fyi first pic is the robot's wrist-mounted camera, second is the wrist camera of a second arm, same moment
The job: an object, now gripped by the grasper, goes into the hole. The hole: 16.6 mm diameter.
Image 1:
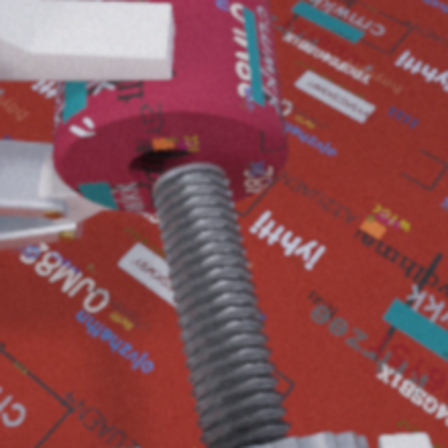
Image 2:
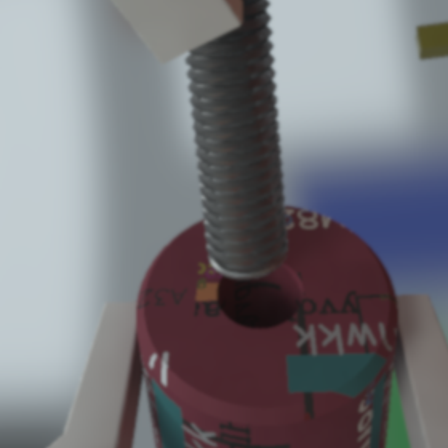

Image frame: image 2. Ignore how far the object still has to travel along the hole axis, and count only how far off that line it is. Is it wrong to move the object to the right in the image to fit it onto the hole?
No
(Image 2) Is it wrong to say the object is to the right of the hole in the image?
Yes
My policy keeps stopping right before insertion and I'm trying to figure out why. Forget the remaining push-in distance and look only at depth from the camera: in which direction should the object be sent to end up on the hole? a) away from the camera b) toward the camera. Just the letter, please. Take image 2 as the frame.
b
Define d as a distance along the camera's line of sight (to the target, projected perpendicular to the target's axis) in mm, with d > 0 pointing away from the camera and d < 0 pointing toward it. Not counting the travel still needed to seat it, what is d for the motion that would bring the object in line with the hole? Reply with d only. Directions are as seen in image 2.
-4.5
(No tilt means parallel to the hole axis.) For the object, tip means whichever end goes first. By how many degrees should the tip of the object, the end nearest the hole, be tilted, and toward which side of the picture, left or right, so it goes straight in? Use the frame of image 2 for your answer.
2° to the left
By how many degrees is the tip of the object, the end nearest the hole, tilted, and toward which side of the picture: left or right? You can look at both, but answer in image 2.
2° to the right
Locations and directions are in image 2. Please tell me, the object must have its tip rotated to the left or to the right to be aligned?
To the left.
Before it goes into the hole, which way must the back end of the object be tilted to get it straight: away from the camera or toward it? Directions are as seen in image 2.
The back end must be tilted 9° toward the camera.
